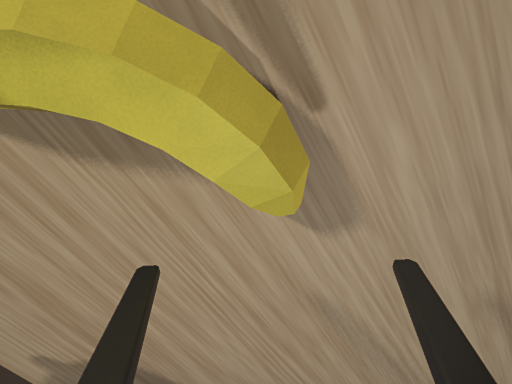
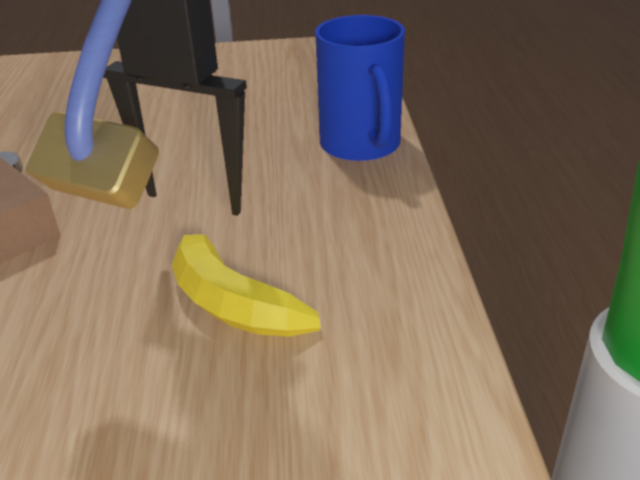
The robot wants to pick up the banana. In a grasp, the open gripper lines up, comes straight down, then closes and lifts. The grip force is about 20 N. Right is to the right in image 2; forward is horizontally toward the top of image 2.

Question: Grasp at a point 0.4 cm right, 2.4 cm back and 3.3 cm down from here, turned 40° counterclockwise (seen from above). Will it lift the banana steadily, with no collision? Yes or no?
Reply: Yes
